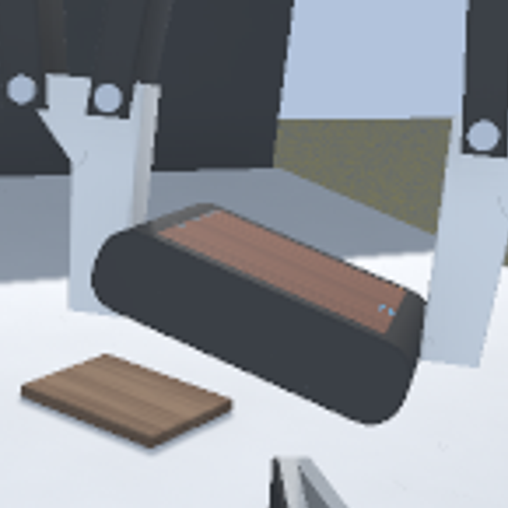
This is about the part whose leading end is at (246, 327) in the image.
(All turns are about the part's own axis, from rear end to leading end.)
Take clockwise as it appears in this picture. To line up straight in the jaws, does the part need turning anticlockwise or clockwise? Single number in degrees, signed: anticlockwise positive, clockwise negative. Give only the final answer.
17
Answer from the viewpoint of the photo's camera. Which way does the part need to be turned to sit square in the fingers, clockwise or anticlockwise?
anticlockwise
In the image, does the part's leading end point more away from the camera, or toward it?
toward
